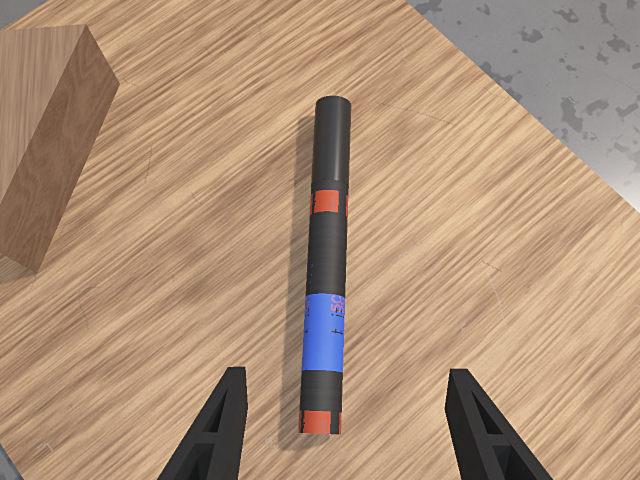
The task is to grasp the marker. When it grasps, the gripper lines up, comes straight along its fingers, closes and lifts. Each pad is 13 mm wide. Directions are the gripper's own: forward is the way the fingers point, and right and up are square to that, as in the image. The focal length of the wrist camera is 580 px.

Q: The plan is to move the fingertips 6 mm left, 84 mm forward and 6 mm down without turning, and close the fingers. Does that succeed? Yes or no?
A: No
